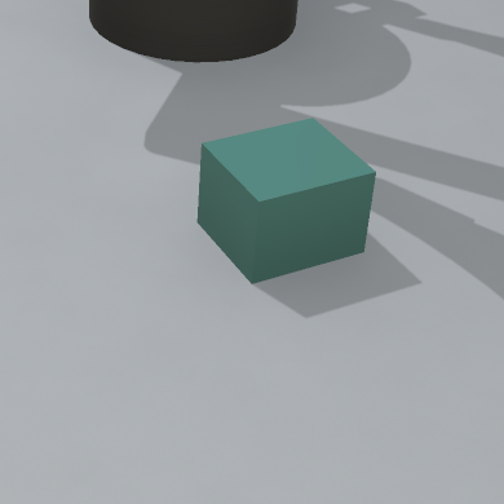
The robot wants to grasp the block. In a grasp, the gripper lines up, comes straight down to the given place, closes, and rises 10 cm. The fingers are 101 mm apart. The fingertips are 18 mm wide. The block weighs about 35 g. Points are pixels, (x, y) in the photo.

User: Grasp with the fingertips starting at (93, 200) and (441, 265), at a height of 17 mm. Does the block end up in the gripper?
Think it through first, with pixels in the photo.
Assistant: Way in: clear.
The fingers overlap it by 11 mm from their tips.
They meet a corner or a slope.
That's too steep for friction to hold.
Answer: No.
